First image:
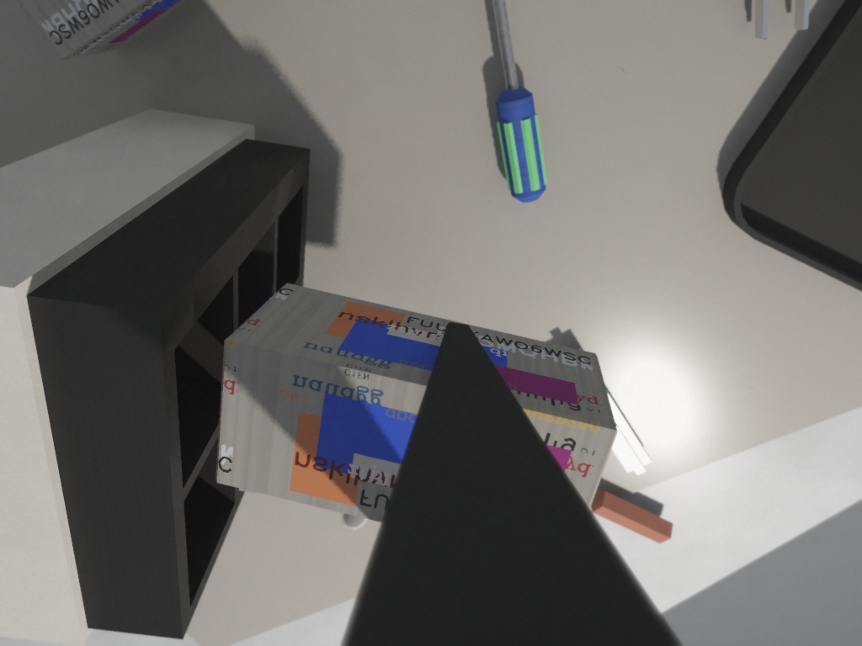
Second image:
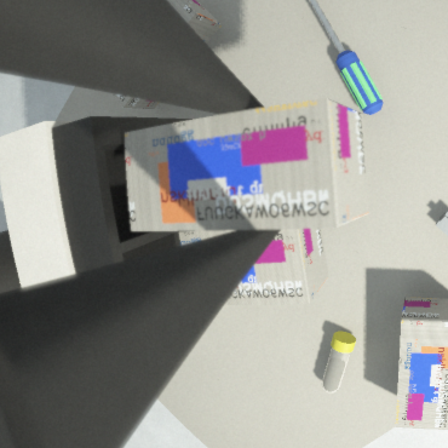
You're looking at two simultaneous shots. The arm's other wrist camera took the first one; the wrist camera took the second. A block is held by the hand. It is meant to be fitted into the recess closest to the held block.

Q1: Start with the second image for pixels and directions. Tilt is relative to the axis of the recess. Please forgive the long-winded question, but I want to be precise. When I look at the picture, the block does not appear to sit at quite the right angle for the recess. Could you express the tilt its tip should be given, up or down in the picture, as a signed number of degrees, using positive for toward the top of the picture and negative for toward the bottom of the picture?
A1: -2.1°

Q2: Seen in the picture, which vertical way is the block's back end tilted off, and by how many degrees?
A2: Down, 2.1°

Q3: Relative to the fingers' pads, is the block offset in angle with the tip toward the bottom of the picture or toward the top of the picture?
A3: up

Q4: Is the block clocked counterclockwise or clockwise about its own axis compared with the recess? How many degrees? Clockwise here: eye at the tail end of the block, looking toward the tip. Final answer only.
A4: 5.0 degrees clockwise

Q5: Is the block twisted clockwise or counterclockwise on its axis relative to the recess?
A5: clockwise

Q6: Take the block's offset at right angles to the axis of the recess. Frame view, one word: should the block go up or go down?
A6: down

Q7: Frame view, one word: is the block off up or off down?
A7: up

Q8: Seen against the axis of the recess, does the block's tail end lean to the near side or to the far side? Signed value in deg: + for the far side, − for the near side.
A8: -6.3

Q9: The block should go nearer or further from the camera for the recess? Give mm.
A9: Further, 0.7 mm.

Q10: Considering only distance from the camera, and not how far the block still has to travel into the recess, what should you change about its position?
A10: Move it farther from the camera
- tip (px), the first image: [251, 376]
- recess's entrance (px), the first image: [209, 376]
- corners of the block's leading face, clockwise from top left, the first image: [224, 340], [283, 285], [271, 402], [215, 478]
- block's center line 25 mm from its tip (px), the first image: [356, 400]
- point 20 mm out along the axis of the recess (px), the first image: [294, 388]
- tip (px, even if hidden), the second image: [158, 180]
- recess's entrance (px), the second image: [140, 188]
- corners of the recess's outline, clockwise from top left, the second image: [103, 145], [159, 141], [172, 224], [119, 243]
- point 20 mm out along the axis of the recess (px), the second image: [180, 182]
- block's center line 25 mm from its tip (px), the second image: [208, 175]
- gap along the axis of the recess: 10.1 mm
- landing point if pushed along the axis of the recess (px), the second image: [138, 183]
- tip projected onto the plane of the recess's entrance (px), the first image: [208, 370]

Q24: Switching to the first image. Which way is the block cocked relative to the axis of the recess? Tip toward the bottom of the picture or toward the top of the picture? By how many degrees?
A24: 5.2 degrees up

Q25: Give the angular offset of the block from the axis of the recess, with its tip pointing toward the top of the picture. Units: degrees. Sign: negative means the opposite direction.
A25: 5.2

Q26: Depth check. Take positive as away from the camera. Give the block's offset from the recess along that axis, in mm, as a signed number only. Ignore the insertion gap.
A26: -1.7
